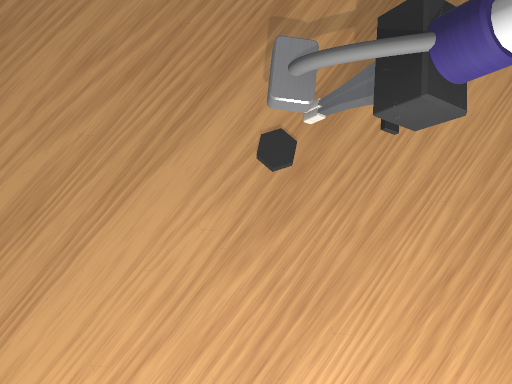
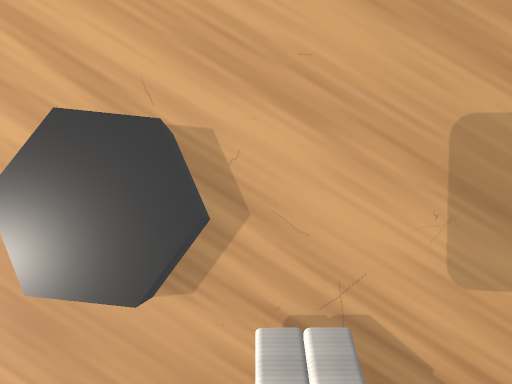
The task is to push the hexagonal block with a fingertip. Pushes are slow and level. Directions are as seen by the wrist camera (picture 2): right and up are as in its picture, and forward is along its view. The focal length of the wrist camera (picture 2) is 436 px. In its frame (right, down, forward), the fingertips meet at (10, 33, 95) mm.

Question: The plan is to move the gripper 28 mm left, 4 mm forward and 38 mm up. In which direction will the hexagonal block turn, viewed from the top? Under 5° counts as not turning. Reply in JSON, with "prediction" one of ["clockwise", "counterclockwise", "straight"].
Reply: {"prediction": "counterclockwise"}

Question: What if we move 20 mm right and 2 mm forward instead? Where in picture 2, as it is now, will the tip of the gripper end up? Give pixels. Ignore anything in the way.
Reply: (392, 343)

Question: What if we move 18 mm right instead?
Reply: (383, 345)
